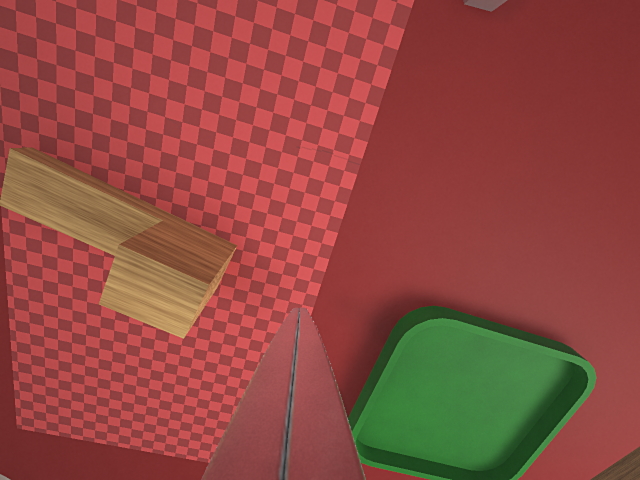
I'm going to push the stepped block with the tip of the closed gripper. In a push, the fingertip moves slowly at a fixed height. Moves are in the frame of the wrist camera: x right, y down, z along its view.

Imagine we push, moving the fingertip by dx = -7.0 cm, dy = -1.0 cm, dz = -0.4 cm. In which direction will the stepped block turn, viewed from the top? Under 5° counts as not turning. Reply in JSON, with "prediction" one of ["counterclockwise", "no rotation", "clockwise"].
{"prediction": "clockwise"}

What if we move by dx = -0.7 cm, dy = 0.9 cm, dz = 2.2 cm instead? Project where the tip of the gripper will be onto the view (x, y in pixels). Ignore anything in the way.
(291, 317)

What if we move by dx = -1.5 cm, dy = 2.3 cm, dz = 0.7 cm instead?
(275, 347)
